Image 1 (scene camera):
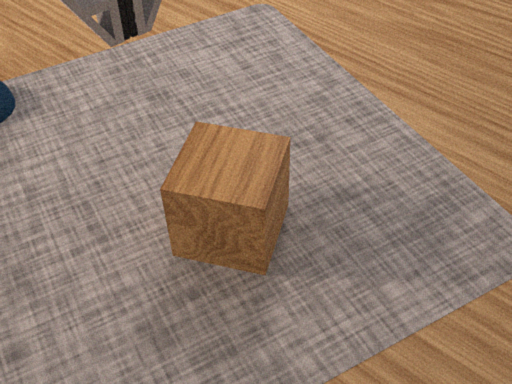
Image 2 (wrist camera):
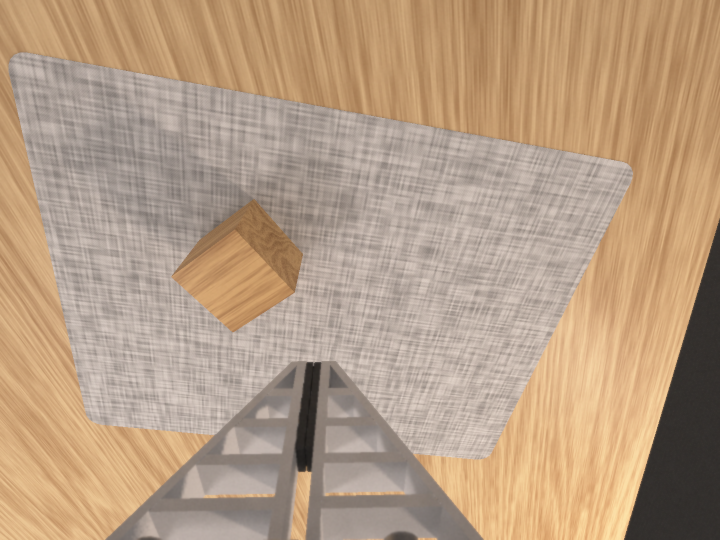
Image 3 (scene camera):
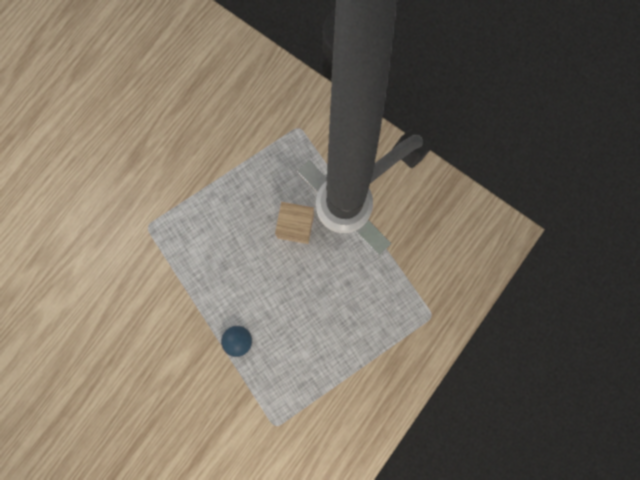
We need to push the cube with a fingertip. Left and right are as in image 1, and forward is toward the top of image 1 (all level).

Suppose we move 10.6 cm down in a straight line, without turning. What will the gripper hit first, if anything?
Nothing
